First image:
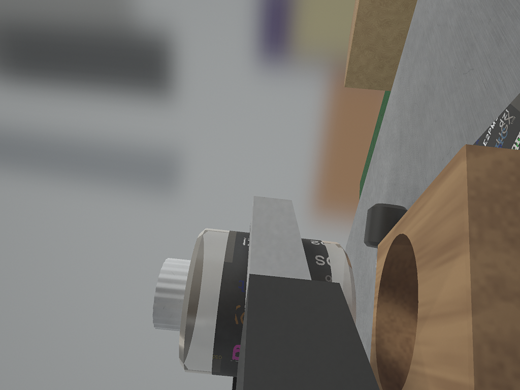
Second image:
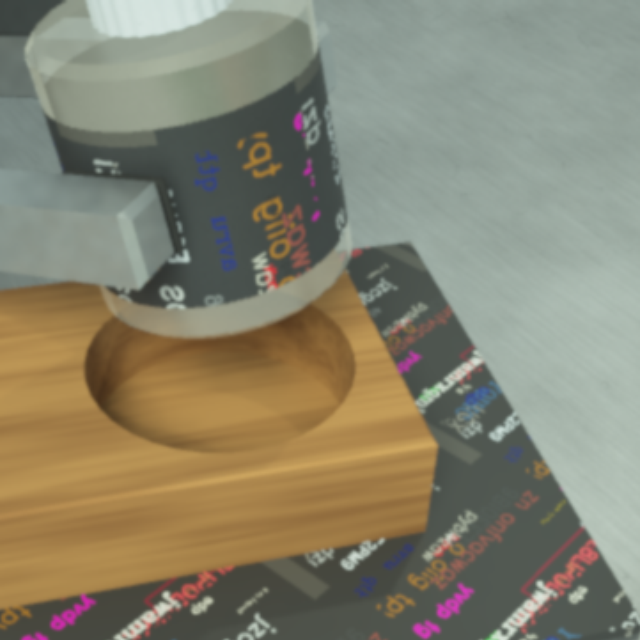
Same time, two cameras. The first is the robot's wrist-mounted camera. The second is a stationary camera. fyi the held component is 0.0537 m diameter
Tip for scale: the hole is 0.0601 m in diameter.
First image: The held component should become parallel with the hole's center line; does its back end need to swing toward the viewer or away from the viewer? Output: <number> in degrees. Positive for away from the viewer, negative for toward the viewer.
11
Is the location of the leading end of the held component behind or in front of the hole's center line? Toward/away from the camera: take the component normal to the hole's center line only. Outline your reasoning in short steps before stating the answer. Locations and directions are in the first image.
The first image: leading end at (335, 309), hole at (392, 310)
The second image: leading end at (228, 270), hole at (220, 360)
Let g be the gap along the axis, d the offset away from the first image's camera, and s the offset downward in the first image
s ≈ 3.8 mm
In the first image it looks 21.4 mm out along the axis: 0.97 g + 0.23 d = 21.4
In the second image it looks 2.0 mm across the axis (right is positive): 0.99 d - 0.1 s = 2.0
Solving: g = 21.5 mm, d = 2.4 mm
So: Behind
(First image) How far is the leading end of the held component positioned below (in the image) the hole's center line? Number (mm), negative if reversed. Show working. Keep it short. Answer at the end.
Leading end at (335, 309), hole at (392, 310)
Gap along the axis ≈ 21.4 mm
Pushed straight in, it lands at (390, 320)
Its miss has a component of 10.1 px toward the bottom of the picture
Scale that way ≈ 2.68 px/mm
Offset = 10.1 / 2.68 = 3.8 mm
So: 3.8
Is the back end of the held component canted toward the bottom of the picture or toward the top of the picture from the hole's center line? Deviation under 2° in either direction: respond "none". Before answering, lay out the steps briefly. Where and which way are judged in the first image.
Leading end at (335, 309)
50 mm back along its center line: (210, 297)
If it were straight, that would be at (216, 286)
The difference has a component of 10.9 px toward the bottom of the picture
At about 2.54 px/mm, that's 10.9 / 2.54 = 4.3 mm
Its back end leans asin(4.3 / 50) = 5° that way, so its leading end points toward the top of the picture
So: Down
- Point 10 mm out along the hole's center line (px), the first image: (366, 305)
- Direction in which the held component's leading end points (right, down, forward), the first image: [0.99, 0.11, 0.04]
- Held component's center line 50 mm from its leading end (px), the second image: (173, 43)
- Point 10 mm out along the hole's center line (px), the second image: (219, 324)
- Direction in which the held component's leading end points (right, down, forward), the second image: [0.17, 0.77, 0.62]
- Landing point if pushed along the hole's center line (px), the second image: (229, 349)
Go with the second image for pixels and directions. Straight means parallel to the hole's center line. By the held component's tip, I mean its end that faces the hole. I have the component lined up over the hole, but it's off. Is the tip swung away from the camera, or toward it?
Toward the camera.
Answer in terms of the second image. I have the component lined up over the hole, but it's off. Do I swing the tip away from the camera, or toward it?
Away from the camera.
